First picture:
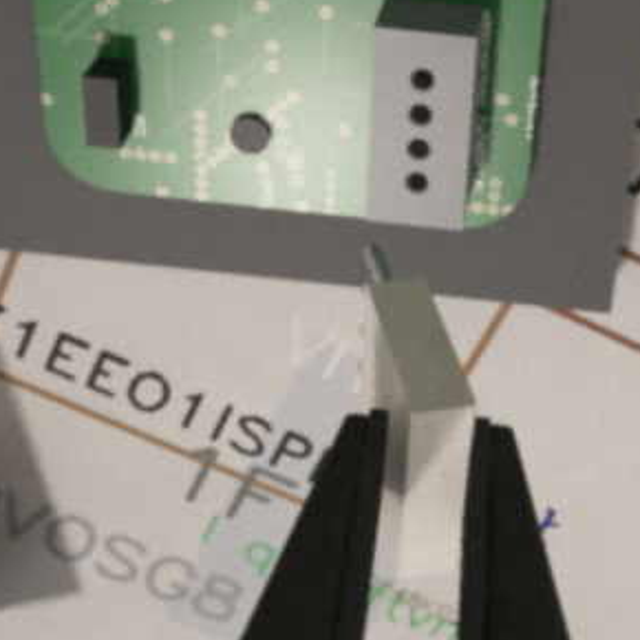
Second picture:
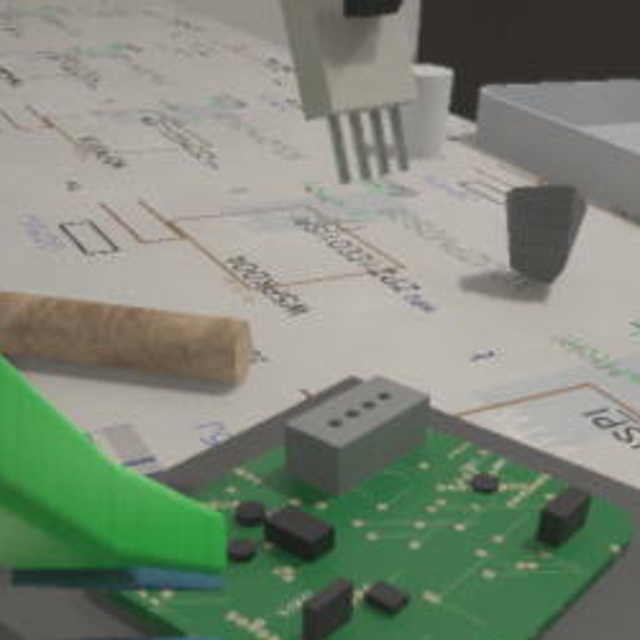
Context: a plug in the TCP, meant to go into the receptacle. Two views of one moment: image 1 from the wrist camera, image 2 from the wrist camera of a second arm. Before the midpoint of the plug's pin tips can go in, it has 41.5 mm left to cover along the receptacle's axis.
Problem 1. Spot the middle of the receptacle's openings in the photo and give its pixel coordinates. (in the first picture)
[419, 132]
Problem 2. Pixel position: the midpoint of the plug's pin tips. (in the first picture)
[369, 308]
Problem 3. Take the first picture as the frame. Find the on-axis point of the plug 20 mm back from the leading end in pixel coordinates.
[411, 425]
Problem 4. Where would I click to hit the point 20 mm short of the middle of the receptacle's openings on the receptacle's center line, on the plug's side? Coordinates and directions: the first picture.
[399, 205]
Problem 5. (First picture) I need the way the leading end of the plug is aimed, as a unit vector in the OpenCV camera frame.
[-0.30, -0.55, 0.78]
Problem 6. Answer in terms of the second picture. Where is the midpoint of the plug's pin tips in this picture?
[376, 177]
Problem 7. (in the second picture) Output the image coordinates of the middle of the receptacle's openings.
[360, 408]
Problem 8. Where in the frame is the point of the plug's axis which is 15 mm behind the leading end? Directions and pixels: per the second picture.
[356, 74]
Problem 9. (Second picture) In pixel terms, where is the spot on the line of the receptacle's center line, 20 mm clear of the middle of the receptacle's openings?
[364, 306]
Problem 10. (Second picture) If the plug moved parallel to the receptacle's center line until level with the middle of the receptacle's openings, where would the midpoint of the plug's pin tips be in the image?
[365, 407]
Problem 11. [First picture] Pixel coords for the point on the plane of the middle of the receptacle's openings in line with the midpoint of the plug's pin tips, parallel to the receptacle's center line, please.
[416, 139]
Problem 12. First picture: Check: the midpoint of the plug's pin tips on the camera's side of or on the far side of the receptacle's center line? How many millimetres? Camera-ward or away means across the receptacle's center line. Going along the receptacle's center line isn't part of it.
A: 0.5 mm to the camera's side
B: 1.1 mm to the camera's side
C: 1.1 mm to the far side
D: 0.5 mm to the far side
C
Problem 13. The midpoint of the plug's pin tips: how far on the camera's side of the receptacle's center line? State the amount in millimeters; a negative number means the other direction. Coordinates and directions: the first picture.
-1.1
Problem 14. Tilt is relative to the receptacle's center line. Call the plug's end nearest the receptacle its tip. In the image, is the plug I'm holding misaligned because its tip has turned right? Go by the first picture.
No
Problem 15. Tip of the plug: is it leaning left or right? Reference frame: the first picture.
Left.
